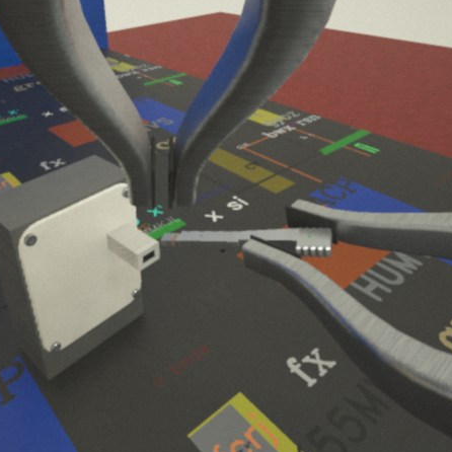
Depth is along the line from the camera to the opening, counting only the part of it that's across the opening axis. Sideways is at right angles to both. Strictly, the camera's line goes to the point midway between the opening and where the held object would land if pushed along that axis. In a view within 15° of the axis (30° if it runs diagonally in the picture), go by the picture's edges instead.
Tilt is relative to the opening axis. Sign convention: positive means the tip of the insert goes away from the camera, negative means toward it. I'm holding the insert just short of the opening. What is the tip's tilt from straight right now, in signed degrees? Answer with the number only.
-7.7
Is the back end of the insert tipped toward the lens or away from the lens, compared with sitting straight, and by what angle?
Away from the lens, 7.7°
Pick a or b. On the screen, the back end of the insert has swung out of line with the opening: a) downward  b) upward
b
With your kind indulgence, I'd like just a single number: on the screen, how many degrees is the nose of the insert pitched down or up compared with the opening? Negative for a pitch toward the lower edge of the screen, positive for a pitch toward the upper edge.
-27.7°
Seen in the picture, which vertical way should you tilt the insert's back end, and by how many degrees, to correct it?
Down, 27.7°
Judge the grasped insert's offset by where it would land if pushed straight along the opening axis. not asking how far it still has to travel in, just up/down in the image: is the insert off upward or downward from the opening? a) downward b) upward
b
